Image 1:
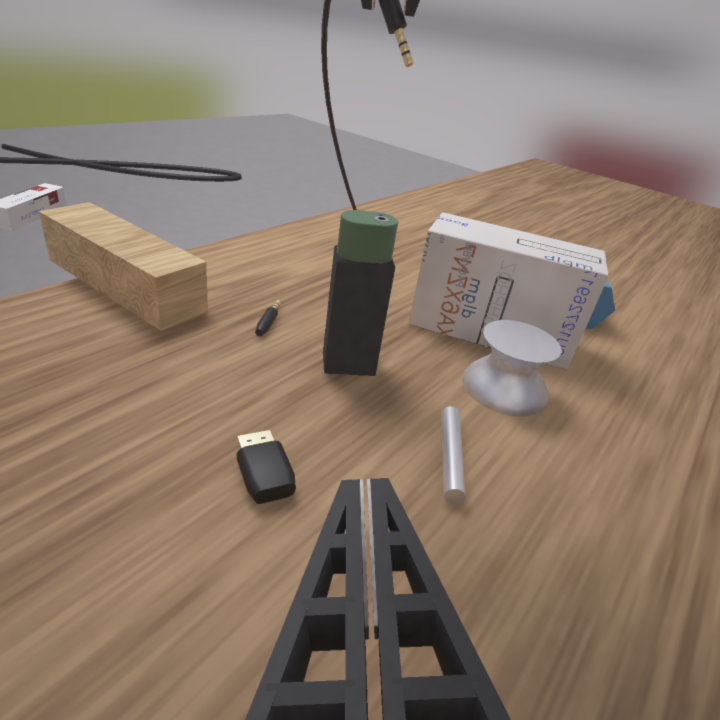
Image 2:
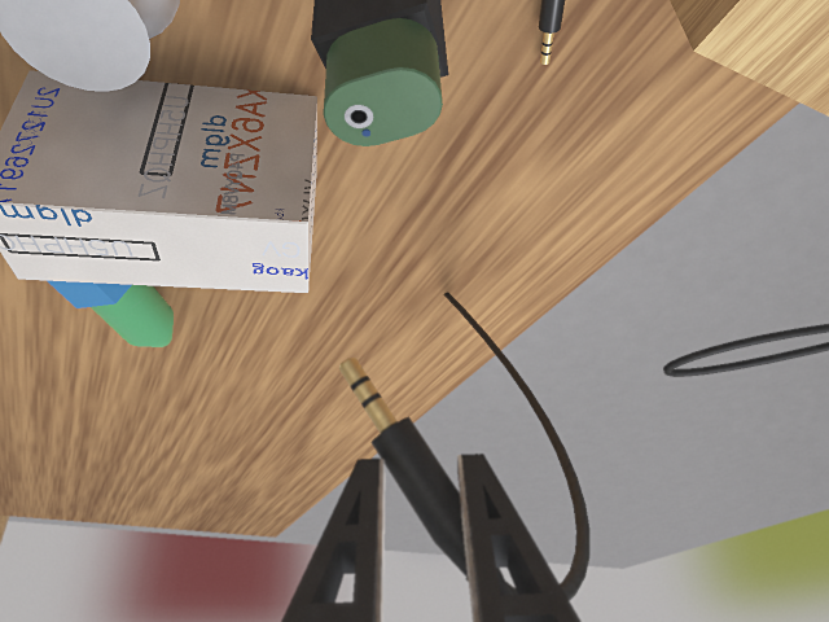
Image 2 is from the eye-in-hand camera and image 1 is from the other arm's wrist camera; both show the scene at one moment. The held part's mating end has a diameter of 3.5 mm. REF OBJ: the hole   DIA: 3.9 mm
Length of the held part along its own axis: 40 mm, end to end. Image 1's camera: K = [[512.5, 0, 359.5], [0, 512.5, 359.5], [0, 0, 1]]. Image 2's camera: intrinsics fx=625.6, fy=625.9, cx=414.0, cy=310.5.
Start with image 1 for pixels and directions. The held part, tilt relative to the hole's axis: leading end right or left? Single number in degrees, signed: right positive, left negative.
30
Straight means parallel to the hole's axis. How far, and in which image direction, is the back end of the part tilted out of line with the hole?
30° to the left
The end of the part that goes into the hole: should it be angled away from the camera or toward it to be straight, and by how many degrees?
Away from the camera, 18°
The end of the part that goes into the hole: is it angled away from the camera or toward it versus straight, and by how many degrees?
Toward the camera, 18°
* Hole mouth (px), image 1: [381, 218]
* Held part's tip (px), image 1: [409, 65]
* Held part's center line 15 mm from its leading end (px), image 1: [397, 26]
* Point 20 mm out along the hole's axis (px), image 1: [388, 175]
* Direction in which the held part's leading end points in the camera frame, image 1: [0.36, 0.90, 0.23]
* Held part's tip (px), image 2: [346, 361]
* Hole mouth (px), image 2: [358, 116]
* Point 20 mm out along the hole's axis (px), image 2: [357, 180]
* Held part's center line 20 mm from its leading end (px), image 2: [410, 460]
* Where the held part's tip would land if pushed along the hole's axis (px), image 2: [352, 117]
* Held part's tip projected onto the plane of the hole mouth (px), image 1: [384, 219]
